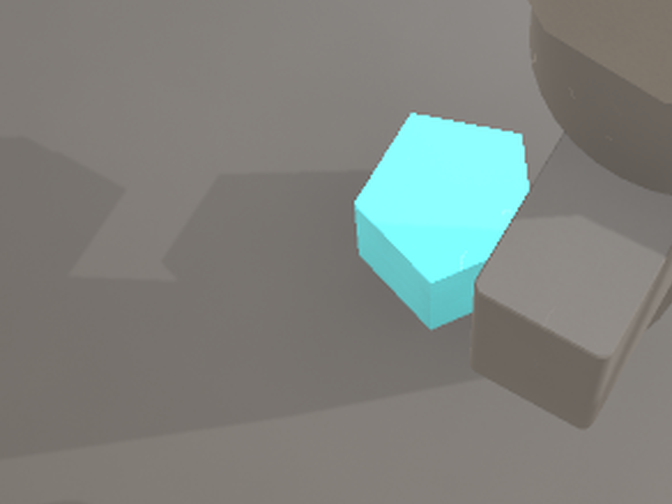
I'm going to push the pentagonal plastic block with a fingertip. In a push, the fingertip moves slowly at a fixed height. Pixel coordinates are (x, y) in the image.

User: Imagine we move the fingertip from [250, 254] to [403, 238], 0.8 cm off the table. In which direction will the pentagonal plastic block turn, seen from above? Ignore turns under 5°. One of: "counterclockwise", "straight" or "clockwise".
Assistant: straight
